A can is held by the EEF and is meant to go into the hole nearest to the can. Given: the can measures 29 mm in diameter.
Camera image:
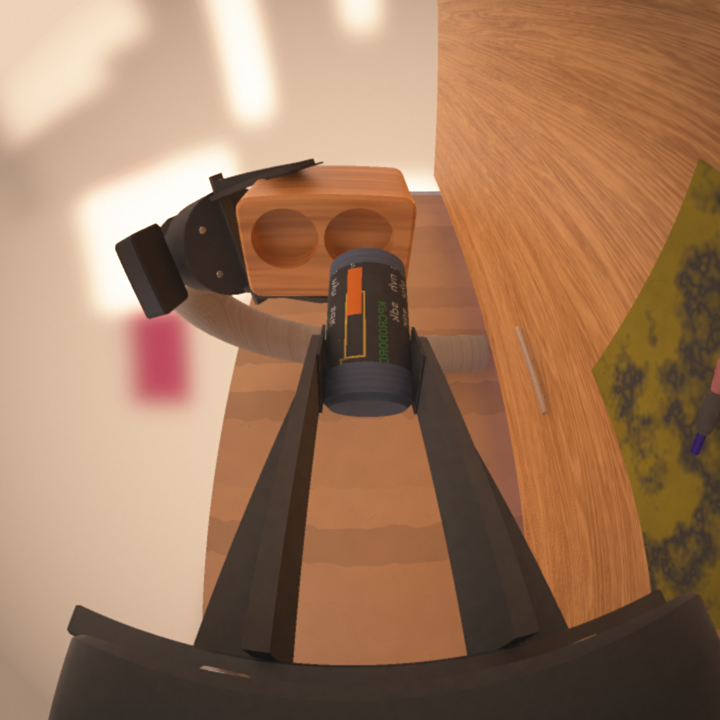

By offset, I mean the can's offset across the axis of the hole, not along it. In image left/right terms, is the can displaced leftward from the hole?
No
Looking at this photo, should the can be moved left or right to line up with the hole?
It should be moved left.
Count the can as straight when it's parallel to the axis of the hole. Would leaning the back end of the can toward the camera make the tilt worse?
No
